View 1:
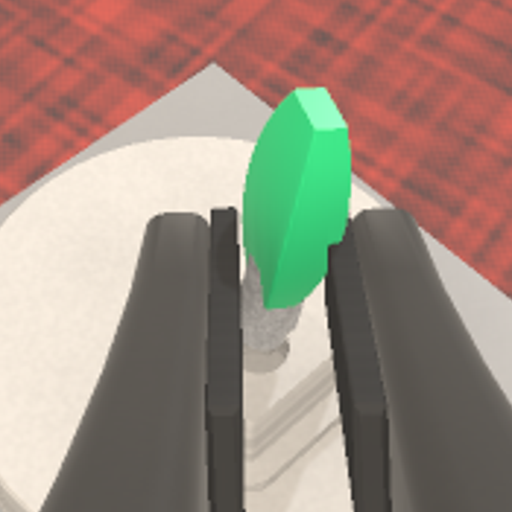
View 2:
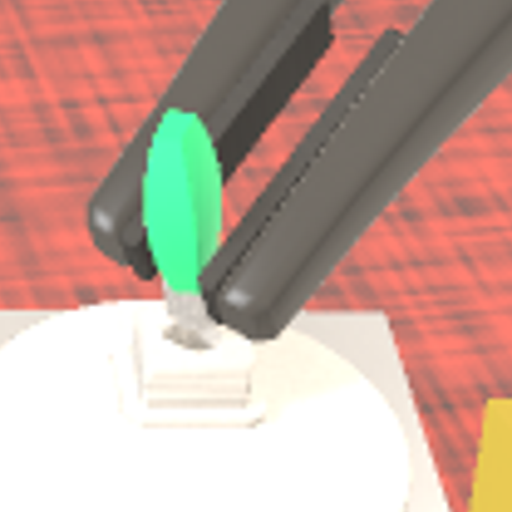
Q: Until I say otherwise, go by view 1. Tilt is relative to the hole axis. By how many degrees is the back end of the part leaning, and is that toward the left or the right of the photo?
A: 9.1°, toward the right.
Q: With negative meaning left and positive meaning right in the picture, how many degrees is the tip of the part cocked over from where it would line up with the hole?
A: -9.1°
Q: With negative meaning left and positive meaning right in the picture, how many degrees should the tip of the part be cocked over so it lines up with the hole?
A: 9.1°
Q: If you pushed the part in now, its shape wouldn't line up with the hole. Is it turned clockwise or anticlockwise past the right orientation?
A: It's turned clockwise past it.
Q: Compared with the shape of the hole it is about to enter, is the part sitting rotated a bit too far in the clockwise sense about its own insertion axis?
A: Yes
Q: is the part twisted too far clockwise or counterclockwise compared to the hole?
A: clockwise
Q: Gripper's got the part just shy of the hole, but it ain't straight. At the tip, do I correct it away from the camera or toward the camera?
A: Away
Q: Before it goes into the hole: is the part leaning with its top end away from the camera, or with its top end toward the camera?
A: away
